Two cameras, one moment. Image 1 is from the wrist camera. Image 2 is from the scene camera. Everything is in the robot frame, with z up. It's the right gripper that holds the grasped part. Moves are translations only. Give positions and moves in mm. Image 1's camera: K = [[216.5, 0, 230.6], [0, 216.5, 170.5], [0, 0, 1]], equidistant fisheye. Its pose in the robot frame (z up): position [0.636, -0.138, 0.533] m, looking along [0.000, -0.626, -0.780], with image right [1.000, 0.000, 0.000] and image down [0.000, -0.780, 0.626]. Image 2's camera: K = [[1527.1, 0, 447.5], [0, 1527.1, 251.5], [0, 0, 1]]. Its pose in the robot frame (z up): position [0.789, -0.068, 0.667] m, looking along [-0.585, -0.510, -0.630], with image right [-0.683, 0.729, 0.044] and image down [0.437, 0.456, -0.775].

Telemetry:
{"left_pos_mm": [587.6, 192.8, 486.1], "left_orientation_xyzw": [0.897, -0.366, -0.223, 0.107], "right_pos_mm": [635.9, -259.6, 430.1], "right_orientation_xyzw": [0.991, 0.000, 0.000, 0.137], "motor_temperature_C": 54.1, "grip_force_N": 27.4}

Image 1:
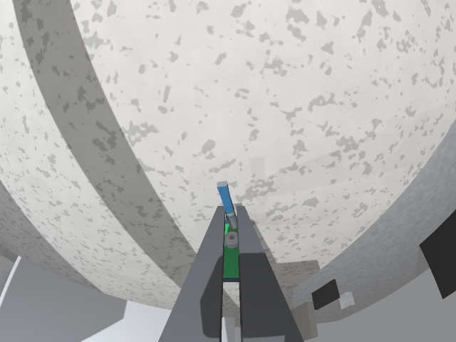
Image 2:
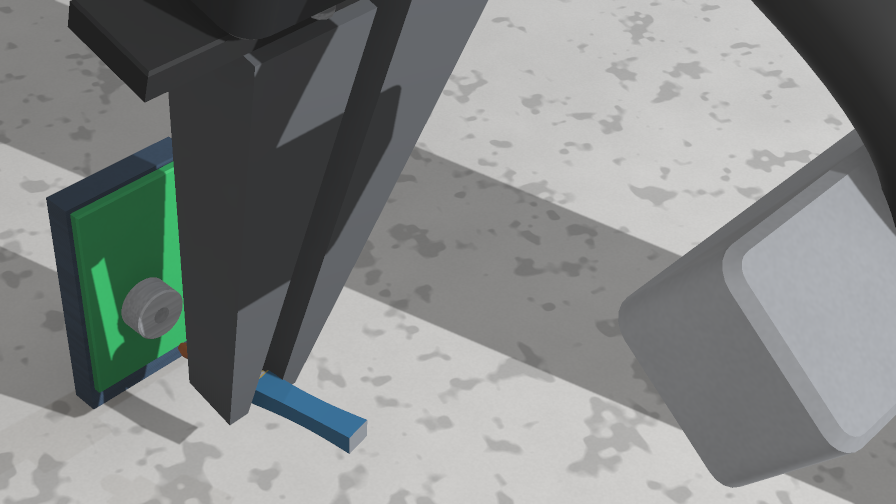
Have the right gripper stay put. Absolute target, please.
[635.9, -259.6, 430.1]
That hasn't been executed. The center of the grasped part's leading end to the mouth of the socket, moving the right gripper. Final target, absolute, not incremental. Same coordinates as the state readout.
[633.4, -269.2, 431.7]
